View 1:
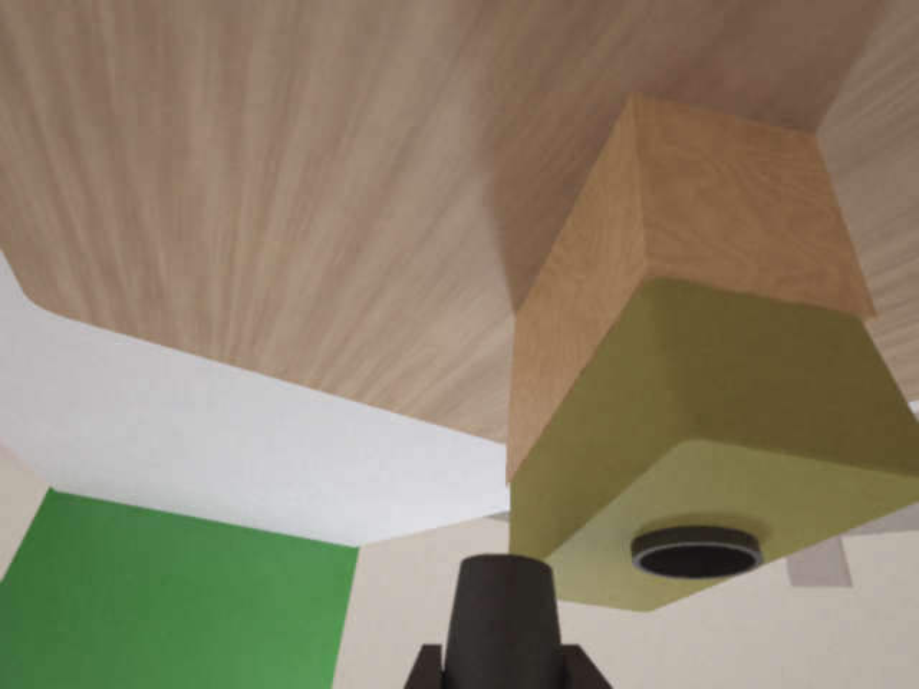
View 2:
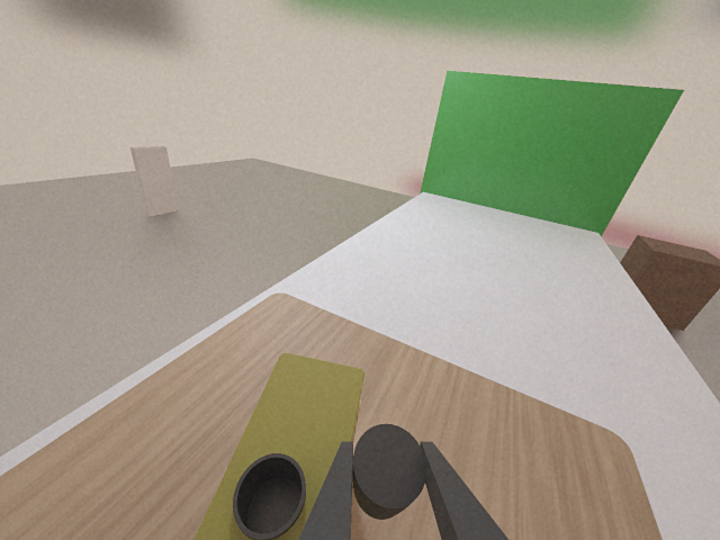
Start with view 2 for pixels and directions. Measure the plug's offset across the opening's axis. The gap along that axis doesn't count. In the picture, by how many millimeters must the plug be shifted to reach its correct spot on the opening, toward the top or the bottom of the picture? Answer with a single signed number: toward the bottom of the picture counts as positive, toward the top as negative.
+2.3 mm
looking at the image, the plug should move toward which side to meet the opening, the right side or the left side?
the left side
